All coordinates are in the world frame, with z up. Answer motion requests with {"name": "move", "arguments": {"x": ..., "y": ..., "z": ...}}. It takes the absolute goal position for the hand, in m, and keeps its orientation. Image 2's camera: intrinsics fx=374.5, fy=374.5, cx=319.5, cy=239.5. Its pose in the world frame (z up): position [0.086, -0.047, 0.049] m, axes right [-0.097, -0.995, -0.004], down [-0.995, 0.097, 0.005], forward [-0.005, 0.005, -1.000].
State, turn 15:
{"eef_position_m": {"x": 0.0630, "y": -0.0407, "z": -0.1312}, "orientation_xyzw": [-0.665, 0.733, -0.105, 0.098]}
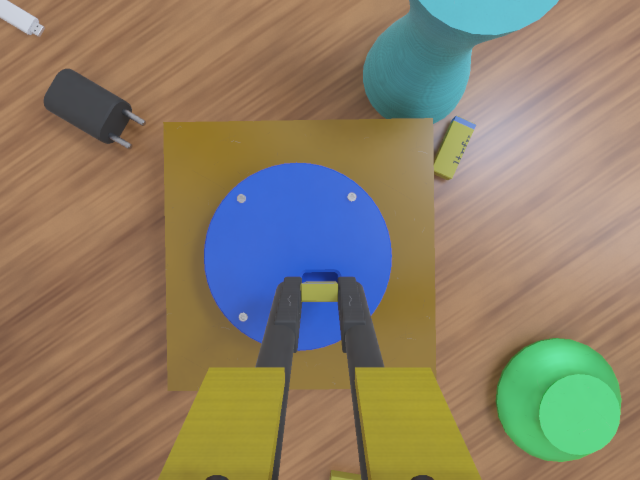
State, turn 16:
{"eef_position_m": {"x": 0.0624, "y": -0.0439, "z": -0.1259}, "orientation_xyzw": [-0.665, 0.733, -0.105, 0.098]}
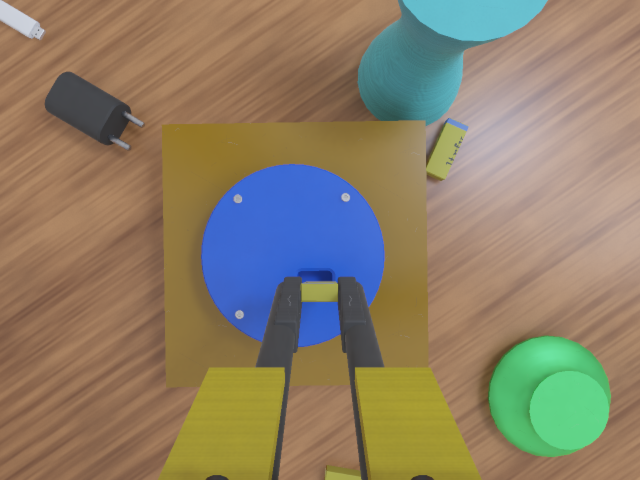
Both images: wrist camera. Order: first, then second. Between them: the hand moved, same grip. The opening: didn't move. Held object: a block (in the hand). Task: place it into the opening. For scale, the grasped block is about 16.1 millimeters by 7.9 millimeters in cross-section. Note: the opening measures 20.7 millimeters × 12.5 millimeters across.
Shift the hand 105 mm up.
{"name": "move", "arguments": {"x": 0.0624, "y": -0.0439, "z": -0.0209}}
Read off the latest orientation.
[-0.665, 0.733, -0.105, 0.098]
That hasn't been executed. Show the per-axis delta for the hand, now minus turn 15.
{"x": -0.0006, "y": -0.0032, "z": 0.0053}
